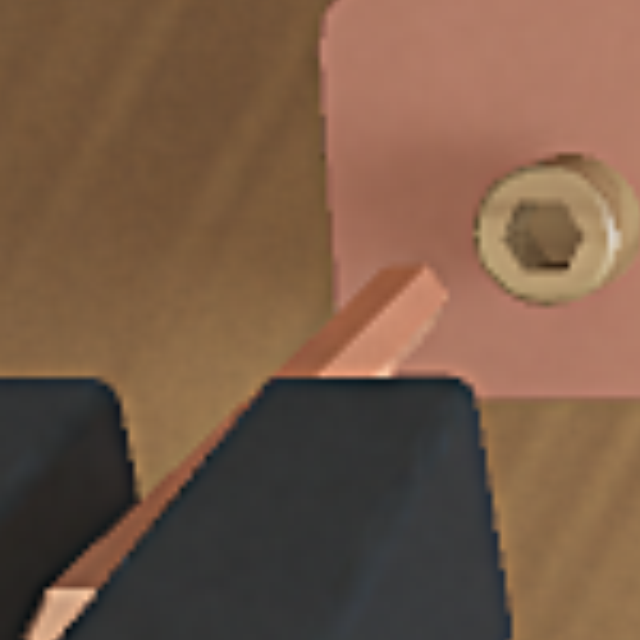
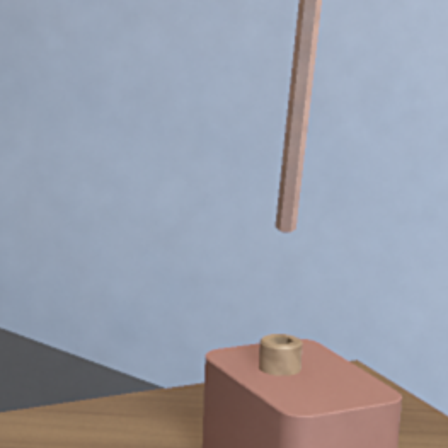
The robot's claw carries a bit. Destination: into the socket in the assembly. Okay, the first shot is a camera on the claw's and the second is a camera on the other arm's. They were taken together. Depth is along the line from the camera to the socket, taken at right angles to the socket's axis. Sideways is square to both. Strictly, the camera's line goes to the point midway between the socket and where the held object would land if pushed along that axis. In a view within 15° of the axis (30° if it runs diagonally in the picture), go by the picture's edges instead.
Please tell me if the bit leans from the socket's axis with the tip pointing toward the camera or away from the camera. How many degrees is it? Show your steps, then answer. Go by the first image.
If it were straight, the bit would be seen about 21° from end-on
It's seen about 14° from end-on
Its tail end leans 21 - 14 = 7° toward the camera, so its tip points away from the camera
Final answer: Away, 7°
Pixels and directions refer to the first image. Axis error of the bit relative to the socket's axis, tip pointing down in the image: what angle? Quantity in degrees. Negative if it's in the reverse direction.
-5
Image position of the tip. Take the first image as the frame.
(410, 296)
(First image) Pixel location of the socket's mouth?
(543, 236)
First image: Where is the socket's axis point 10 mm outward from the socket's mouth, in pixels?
(486, 260)
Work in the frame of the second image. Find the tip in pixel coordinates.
(285, 229)
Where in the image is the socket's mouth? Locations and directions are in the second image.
(281, 340)
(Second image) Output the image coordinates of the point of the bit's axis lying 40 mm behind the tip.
(308, 19)
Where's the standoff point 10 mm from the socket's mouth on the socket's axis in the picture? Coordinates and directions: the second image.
(283, 290)
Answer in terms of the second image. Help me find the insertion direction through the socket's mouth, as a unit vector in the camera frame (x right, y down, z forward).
[-0.08, 0.92, 0.38]
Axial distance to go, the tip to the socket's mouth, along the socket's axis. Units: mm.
22.0 mm
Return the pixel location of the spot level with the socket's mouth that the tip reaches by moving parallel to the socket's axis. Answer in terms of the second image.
(279, 340)
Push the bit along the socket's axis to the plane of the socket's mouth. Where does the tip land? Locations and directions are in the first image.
(540, 240)
